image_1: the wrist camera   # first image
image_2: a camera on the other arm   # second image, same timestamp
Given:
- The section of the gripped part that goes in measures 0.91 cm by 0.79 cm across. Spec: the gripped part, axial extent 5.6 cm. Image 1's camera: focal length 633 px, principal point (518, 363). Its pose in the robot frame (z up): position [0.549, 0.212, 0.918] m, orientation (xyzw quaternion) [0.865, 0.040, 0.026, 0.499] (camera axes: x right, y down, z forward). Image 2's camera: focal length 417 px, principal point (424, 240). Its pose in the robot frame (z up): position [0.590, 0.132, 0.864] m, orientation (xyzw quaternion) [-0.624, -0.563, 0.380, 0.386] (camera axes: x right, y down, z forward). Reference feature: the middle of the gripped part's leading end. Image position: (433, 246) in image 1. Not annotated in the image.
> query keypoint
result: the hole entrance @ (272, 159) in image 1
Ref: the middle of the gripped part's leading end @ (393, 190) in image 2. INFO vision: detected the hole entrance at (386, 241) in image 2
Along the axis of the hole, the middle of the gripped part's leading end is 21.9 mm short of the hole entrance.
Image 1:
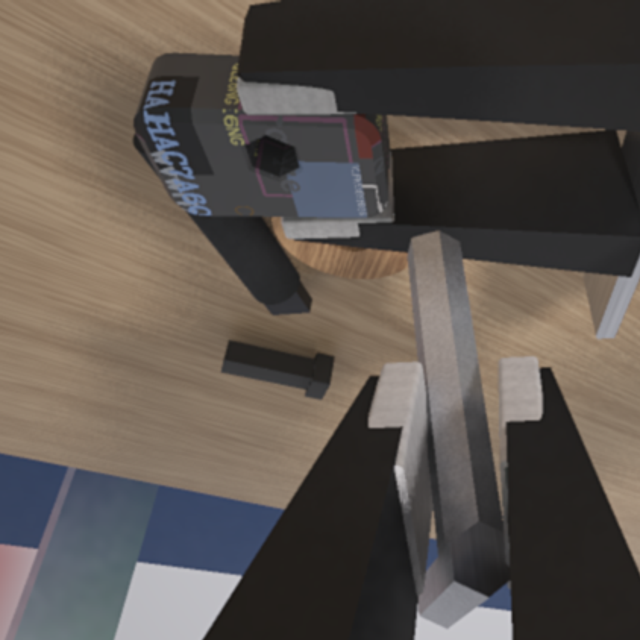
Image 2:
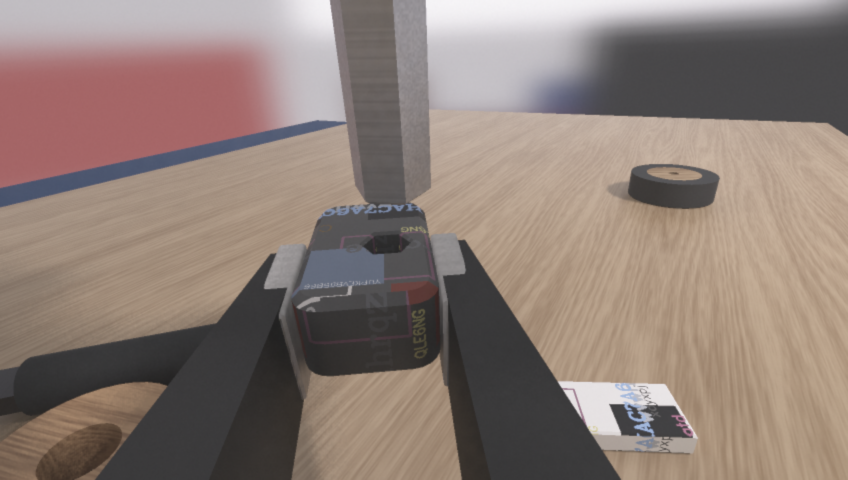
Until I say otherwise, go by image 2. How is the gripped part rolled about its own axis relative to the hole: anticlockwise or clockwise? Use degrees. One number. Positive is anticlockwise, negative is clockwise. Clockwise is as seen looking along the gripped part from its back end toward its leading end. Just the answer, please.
-12
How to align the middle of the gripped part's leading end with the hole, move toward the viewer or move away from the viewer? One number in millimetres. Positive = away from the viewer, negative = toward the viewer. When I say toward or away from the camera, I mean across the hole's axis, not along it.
28.6
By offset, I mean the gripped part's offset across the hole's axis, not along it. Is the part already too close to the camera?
Yes
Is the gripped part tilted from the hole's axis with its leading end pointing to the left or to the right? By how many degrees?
0°
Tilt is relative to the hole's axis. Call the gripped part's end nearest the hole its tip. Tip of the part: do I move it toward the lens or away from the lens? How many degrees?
Toward the lens, 6°
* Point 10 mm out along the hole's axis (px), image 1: (265, 200)
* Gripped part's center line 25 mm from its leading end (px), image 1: (450, 380)
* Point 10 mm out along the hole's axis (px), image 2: (382, 195)
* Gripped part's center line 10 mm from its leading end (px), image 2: (385, 104)
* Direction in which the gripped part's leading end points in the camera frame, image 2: [0.03, 0.83, 0.55]
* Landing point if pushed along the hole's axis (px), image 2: (404, 334)
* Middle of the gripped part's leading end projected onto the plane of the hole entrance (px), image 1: (432, 152)
